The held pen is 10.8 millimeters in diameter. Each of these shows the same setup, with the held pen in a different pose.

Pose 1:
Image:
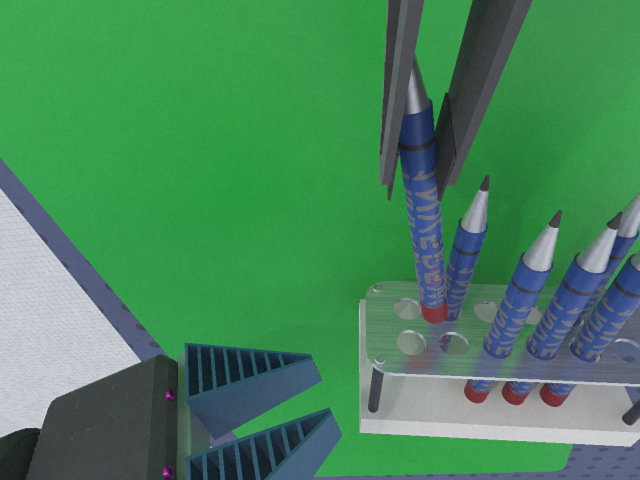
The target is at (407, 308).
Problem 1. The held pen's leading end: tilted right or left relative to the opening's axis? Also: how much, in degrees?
right, 13°
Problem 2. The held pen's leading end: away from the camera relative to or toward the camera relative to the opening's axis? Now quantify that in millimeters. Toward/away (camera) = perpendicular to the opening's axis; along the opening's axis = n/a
toward, 10.6 mm

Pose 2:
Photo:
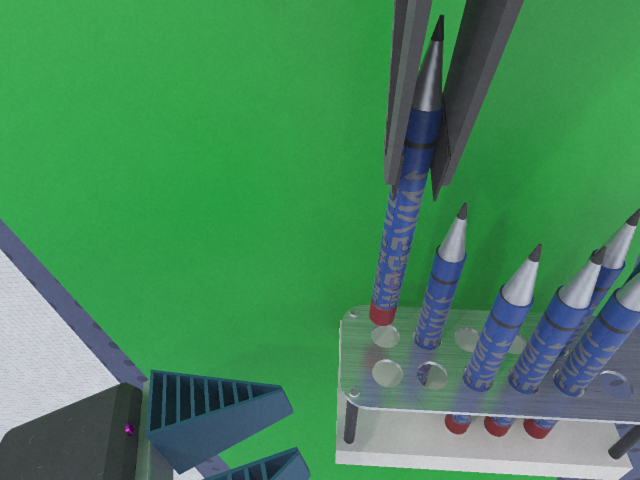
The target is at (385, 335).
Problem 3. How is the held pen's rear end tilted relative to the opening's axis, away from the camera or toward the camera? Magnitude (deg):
away, 1°
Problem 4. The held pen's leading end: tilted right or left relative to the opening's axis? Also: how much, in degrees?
left, 2°

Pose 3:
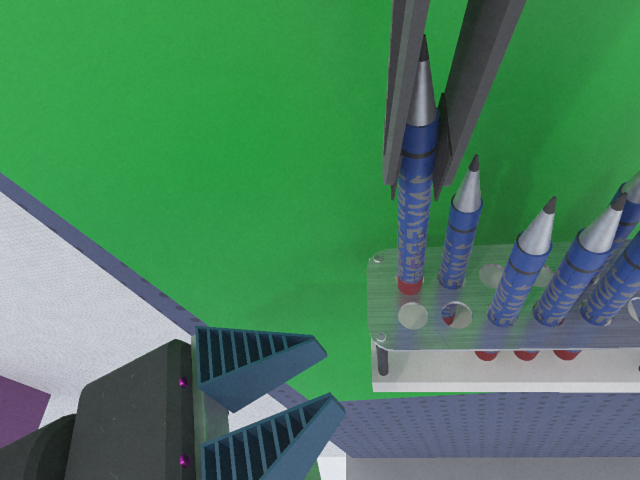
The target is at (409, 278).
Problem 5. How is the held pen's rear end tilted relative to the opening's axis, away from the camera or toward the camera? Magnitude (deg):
0°
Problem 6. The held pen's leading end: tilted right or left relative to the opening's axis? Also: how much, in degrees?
0°
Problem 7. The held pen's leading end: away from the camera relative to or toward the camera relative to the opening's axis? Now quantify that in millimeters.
toward, 4.5 mm

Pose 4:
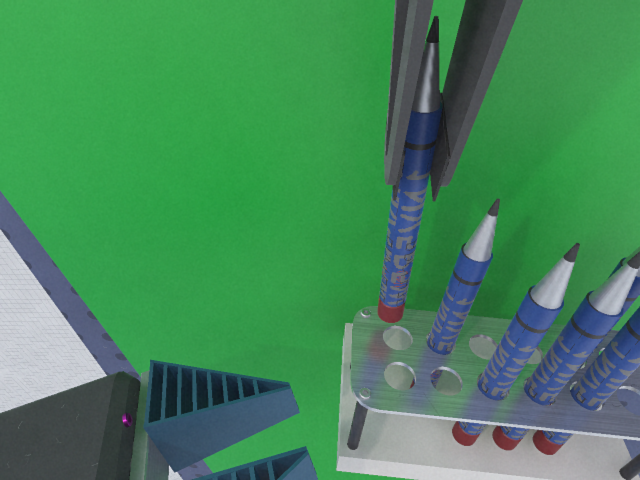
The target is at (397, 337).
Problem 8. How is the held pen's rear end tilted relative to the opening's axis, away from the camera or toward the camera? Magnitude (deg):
toward, 3°
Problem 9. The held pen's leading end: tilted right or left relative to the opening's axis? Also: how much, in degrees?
right, 3°
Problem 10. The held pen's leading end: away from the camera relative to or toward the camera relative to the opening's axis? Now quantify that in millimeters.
away, 4.5 mm

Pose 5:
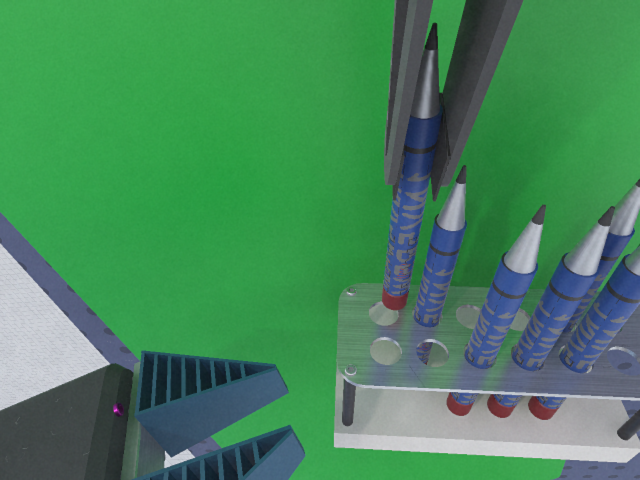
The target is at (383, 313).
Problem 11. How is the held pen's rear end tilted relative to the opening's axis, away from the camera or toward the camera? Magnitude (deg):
toward, 6°
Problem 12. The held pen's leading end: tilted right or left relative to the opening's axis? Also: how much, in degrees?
right, 1°
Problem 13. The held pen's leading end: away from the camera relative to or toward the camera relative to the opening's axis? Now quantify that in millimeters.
away, 7.1 mm

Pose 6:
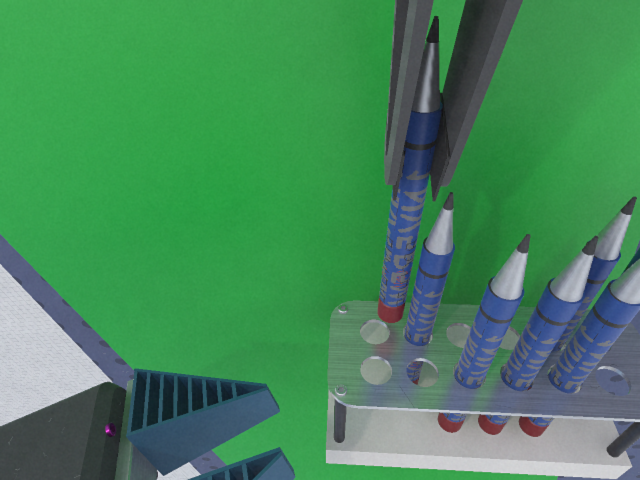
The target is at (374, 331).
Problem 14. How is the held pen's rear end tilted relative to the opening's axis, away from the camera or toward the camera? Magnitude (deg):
0°
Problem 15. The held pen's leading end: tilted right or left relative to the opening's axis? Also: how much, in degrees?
0°
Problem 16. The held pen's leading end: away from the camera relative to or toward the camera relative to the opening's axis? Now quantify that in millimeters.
away, 5.1 mm

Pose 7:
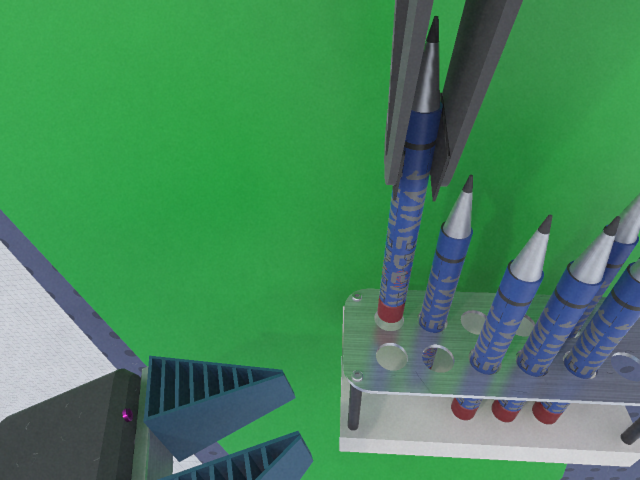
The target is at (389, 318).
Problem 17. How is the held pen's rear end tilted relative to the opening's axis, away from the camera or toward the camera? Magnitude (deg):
0°
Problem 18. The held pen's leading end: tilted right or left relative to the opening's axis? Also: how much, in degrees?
0°
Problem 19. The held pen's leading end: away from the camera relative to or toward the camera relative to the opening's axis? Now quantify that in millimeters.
0.0 mm

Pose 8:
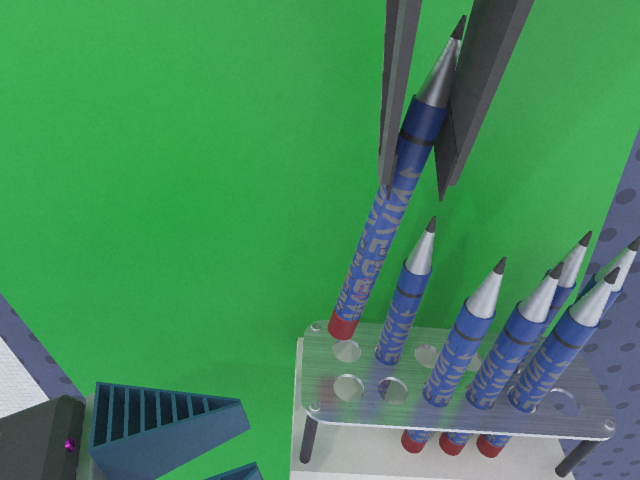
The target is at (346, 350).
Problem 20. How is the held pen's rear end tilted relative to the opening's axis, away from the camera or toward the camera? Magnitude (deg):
away, 6°
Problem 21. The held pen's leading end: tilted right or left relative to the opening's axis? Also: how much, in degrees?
left, 7°
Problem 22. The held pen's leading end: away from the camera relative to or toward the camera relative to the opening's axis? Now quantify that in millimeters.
toward, 6.9 mm
